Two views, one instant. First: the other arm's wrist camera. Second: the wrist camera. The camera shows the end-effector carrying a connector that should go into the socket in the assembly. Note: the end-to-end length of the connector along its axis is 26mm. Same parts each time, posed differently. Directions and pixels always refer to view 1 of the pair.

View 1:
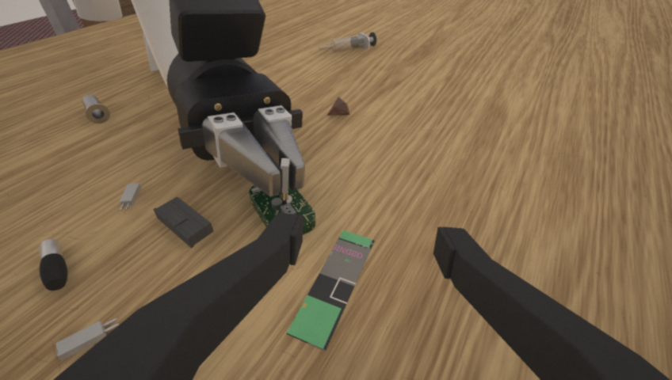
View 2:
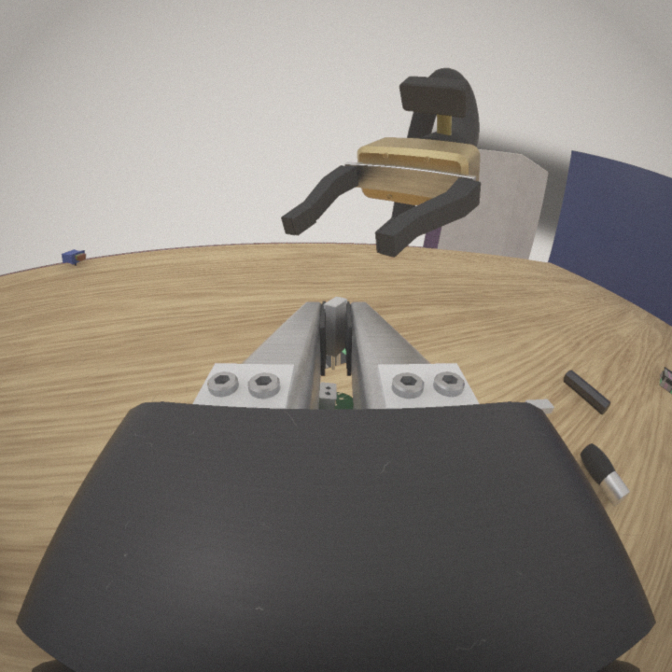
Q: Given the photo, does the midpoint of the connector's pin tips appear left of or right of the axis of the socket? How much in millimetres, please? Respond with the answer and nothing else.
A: Left, 1.4 mm
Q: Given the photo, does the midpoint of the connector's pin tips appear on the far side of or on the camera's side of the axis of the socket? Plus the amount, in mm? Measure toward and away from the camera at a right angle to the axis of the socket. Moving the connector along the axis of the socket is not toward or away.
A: Camera's side, 0.9 mm
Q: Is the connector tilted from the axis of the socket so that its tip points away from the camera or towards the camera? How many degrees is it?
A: Towards, 3 degrees
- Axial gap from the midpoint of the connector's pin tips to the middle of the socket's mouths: 11.3 mm

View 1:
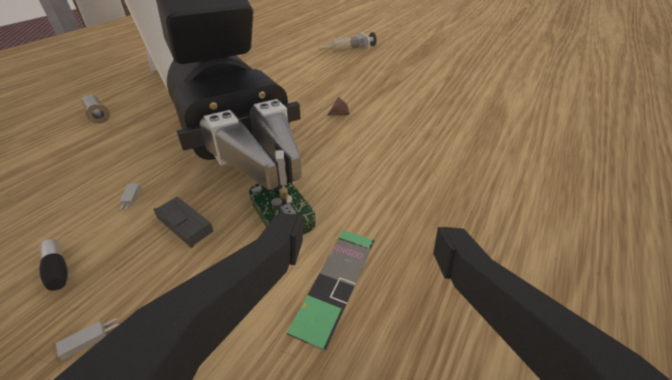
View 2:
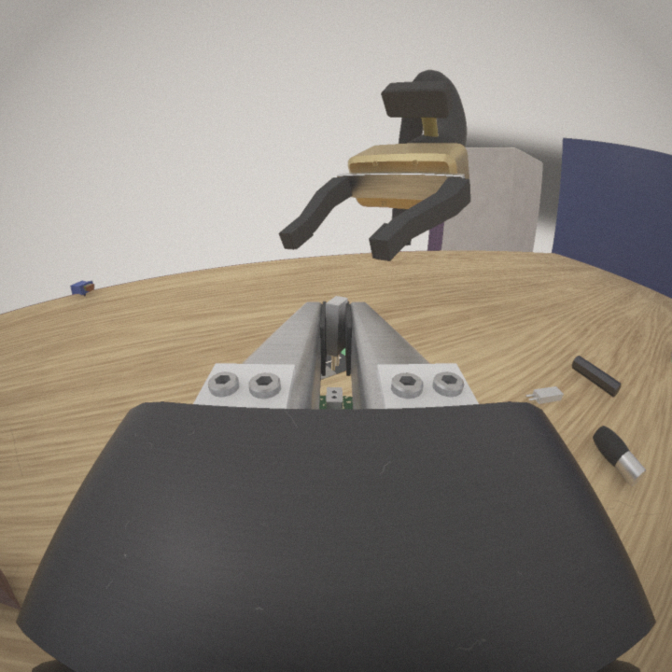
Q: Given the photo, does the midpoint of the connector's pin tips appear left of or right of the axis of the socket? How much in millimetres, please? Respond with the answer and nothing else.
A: Left, 1.1 mm
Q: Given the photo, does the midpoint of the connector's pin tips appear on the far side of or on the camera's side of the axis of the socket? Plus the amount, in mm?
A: Far side, 3.0 mm
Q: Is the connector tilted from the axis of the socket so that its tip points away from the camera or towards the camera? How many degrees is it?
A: 0 degrees
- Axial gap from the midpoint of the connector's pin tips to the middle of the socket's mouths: 14.9 mm

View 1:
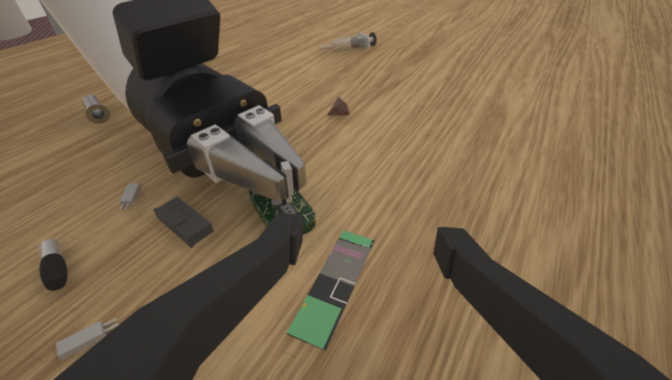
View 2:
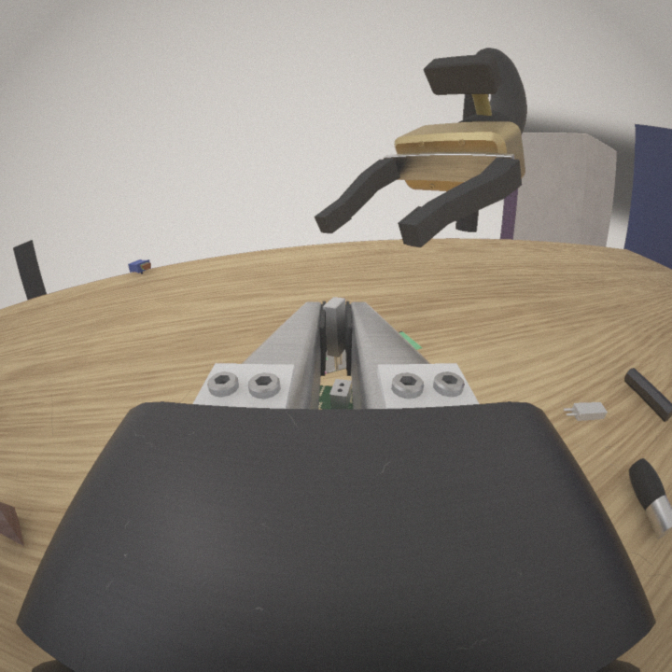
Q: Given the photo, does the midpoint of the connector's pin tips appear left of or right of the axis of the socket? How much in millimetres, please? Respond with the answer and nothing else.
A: Right, 1.4 mm
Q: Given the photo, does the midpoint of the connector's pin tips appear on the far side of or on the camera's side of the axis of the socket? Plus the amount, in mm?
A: Camera's side, 0.9 mm
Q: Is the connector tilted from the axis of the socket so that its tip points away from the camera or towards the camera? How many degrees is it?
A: Towards, 2 degrees
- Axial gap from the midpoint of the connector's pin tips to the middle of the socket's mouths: 8.9 mm

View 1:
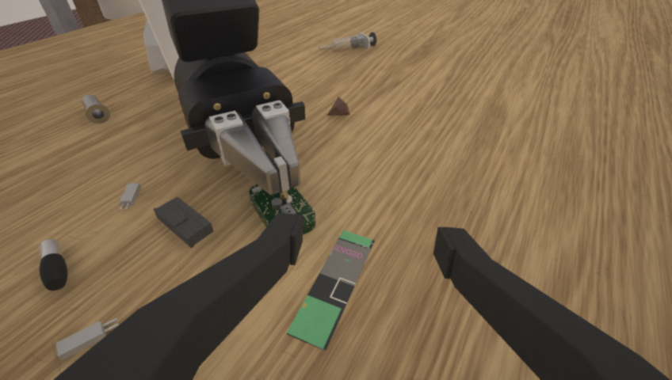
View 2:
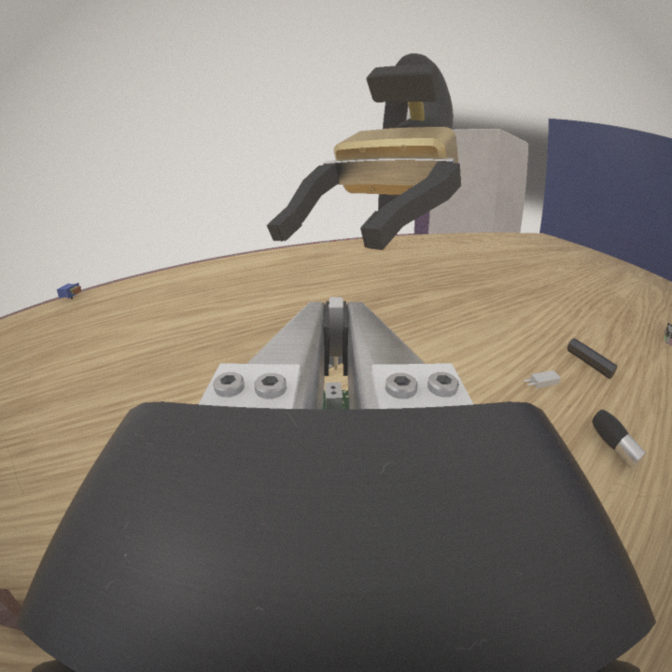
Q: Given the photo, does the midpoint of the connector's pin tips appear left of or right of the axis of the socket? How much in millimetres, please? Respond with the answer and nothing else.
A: Left, 1.1 mm
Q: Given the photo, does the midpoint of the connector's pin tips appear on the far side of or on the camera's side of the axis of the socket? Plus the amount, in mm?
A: Far side, 0.4 mm
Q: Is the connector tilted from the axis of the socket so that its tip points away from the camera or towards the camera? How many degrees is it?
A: Towards, 1 degree
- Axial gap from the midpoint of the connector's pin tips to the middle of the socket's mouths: 11.8 mm

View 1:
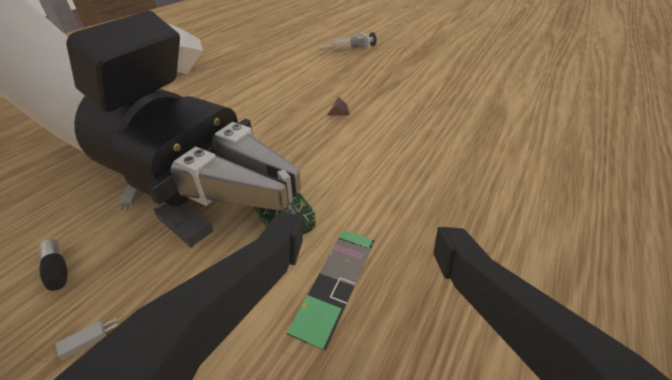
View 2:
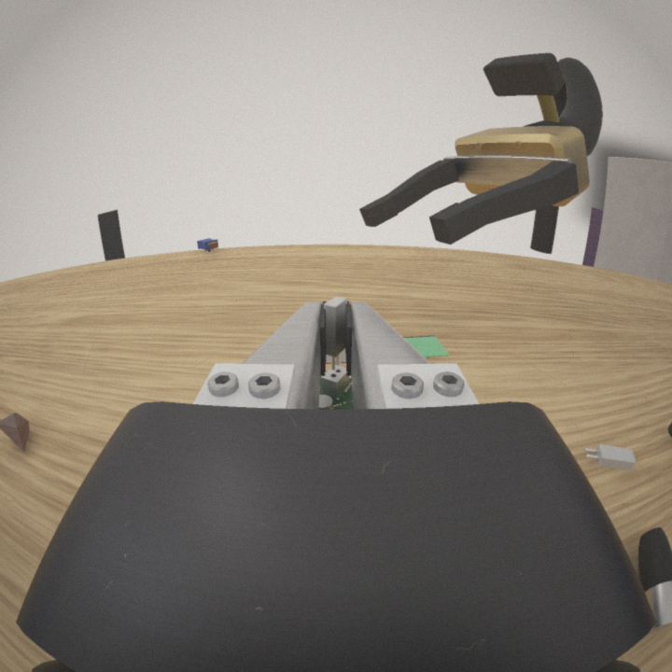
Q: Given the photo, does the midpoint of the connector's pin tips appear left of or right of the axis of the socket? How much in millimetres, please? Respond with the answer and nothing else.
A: 0.0 mm
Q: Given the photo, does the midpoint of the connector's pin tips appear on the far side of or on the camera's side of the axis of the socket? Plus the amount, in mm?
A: Far side, 0.1 mm
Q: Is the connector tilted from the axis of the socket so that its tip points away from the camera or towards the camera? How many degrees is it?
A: 0 degrees
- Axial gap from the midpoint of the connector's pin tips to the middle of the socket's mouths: 2.9 mm
